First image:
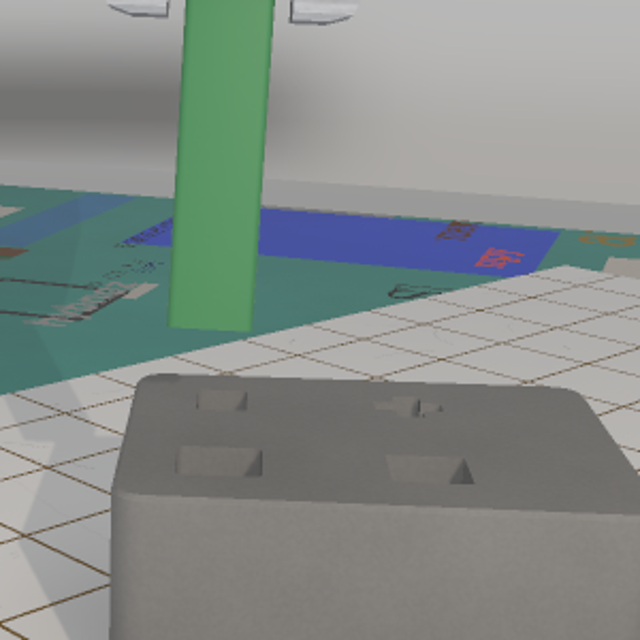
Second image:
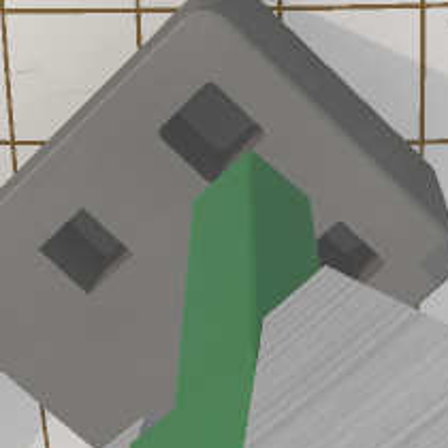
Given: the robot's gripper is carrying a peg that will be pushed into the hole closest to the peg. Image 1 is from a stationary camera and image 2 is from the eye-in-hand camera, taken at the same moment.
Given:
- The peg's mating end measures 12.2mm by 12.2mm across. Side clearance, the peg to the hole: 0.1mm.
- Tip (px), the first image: (209, 324)
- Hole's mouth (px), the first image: (218, 461)
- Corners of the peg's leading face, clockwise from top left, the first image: (169, 316), (250, 321), (252, 332), (166, 327)
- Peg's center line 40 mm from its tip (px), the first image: (227, 42)
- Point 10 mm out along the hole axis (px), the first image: (221, 394)
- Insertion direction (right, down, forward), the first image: [-0.01, 0.95, 0.30]
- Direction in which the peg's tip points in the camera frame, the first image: [-0.05, 0.98, 0.19]
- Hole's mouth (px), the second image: (211, 133)
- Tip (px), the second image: (251, 203)
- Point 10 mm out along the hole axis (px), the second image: (204, 154)
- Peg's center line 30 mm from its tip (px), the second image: (254, 328)
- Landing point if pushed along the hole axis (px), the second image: (258, 160)
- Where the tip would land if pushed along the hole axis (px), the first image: (205, 442)
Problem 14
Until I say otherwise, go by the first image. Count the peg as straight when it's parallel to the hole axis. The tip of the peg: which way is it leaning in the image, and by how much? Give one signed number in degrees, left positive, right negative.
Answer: 2°
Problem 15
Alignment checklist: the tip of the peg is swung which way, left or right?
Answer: left
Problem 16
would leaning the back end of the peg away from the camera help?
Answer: no
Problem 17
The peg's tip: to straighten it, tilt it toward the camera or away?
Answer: Away, by 7°.
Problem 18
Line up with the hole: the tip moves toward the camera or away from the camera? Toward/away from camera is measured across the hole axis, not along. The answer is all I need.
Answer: Toward
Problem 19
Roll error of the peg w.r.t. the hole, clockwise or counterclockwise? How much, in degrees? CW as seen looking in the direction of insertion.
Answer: Counterclockwise, 1°
